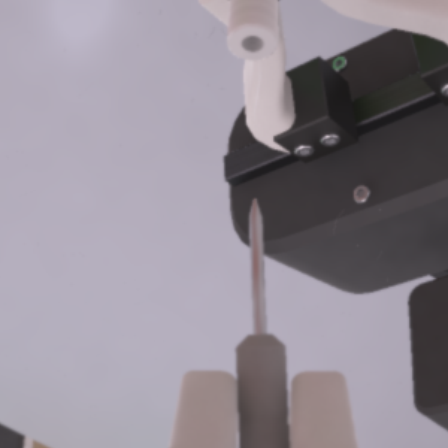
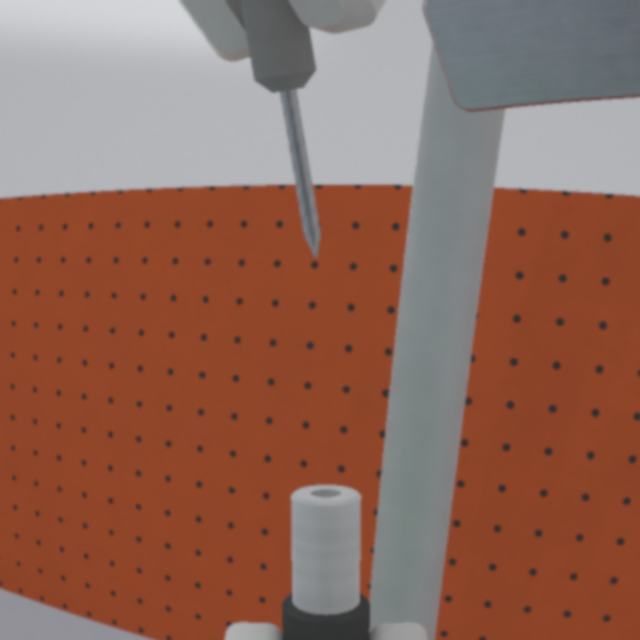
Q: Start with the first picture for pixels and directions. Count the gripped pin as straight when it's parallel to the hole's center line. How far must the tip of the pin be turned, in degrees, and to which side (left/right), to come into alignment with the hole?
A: 3 degrees, right

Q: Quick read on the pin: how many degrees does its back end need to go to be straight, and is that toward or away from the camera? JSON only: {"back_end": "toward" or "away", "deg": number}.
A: {"back_end": "toward", "deg": 20}

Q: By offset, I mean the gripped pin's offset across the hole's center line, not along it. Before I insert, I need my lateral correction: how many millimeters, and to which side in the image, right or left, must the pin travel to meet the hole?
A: 0.8 mm, left

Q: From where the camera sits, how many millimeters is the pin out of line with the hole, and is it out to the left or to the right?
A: 0.8 mm, to the right

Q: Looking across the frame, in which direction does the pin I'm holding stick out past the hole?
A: To the right.

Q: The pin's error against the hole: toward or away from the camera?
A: Away

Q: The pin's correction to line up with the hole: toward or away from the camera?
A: Toward

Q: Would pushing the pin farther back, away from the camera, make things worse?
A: Yes
